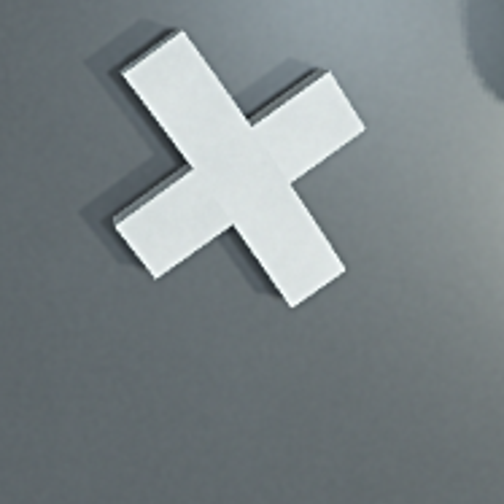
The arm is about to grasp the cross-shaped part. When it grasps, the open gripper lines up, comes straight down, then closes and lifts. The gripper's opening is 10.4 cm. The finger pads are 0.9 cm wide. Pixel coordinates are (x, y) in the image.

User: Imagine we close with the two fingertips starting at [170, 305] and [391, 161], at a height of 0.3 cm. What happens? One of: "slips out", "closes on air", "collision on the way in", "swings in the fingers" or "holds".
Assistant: holds
